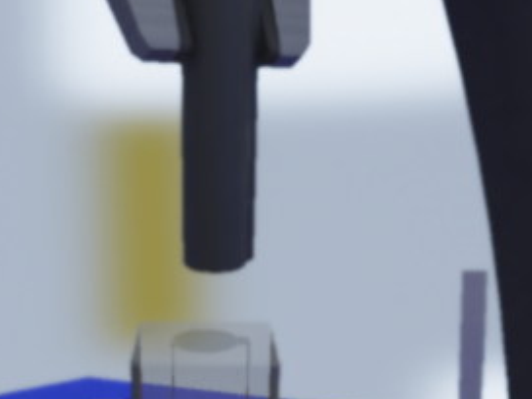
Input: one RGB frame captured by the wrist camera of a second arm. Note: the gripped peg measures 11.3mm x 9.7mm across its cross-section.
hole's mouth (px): (205, 340)
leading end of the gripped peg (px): (214, 265)
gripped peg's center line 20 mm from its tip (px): (215, 128)
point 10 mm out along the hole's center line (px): (205, 281)
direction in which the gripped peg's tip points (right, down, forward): [0.00, 0.93, 0.38]
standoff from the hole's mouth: 14 mm
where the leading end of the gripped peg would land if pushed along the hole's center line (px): (214, 349)
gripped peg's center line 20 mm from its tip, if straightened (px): (215, 128)

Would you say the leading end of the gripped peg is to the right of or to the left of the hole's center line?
right

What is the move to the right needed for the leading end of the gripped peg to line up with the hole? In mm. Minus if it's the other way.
-1

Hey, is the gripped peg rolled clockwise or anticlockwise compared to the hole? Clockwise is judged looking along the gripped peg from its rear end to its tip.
anticlockwise

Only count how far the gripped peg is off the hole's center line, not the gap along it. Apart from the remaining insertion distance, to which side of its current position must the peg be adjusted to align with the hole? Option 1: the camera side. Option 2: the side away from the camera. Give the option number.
2
